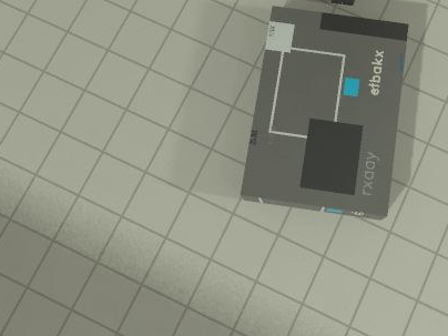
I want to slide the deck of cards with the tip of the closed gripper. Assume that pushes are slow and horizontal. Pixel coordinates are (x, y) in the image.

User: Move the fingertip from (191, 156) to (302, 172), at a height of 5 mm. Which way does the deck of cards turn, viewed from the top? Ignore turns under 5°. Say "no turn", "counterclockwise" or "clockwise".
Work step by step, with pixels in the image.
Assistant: In the image, it goes mostly right.
The center of mass is at (326, 112).
The push's line passes below the center of mass.
Pushing right, below the center of mass, turns it counterclockwise.
Answer: counterclockwise
